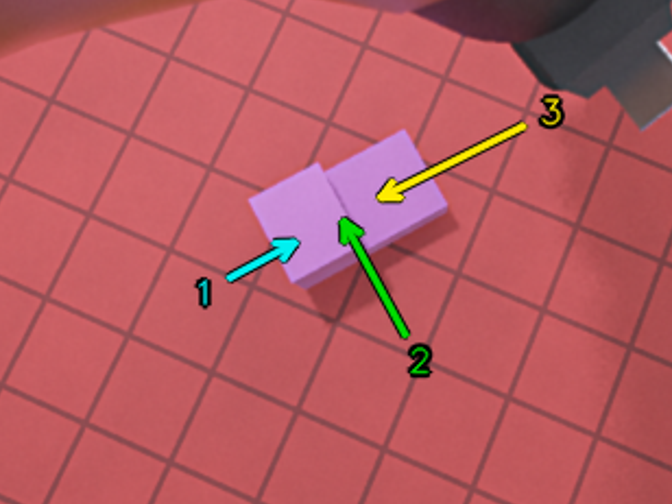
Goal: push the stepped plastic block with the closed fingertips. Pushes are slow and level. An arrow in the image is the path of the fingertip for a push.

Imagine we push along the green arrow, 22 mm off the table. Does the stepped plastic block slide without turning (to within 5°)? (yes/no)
yes
